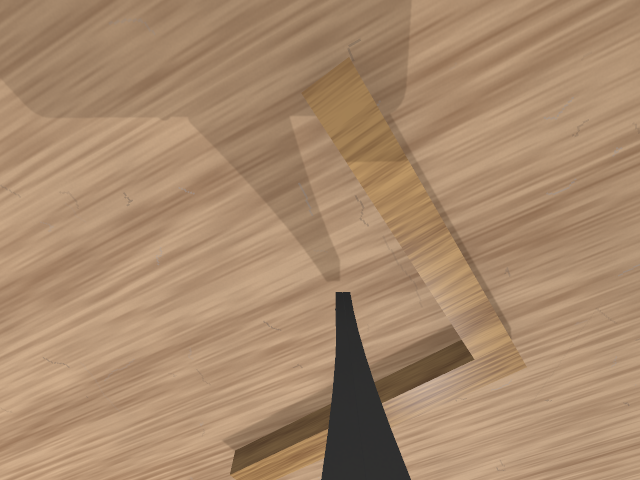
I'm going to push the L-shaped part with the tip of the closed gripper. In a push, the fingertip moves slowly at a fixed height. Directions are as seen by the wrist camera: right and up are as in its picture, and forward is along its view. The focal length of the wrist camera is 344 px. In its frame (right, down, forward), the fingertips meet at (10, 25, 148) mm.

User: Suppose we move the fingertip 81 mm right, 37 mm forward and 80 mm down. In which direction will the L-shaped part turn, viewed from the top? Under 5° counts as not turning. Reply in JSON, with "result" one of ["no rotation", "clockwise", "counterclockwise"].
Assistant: {"result": "no rotation"}
